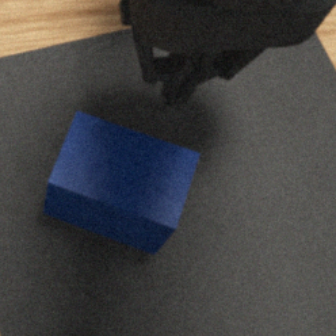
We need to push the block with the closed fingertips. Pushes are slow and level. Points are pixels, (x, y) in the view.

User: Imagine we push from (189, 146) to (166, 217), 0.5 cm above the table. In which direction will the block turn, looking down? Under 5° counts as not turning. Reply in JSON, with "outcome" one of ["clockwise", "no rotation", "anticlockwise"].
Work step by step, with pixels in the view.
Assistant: In the view, it goes mostly down.
The center of mass is at (117, 185). Projected to the push's height, it's at (111, 197).
The push's line passes right of the center of mass.
Pushing down, right of the center of mass, turns it clockwise.
Answer: {"outcome": "clockwise"}
